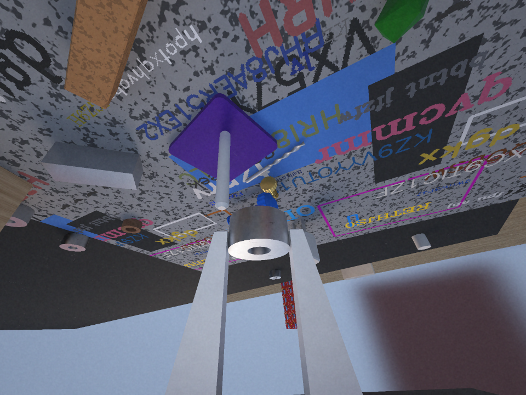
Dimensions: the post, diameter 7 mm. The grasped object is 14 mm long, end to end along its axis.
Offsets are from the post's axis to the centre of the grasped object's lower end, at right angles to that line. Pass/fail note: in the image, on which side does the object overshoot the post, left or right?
Right

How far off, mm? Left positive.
-16.8 mm

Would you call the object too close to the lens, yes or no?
Yes

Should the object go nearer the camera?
No
